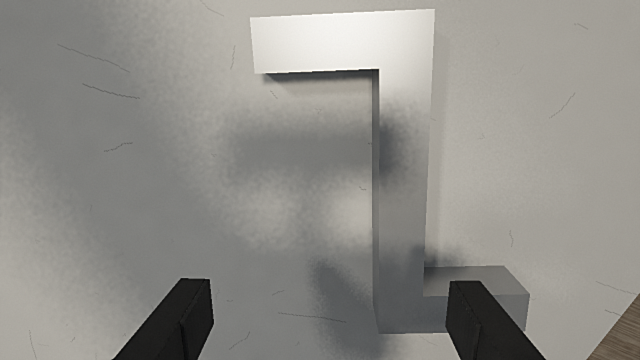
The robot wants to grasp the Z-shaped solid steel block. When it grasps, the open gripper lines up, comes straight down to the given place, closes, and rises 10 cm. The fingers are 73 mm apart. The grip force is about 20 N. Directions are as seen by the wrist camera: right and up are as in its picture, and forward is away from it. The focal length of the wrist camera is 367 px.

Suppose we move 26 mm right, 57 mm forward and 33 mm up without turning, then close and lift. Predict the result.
It's held firmly, and lifts cleanly.
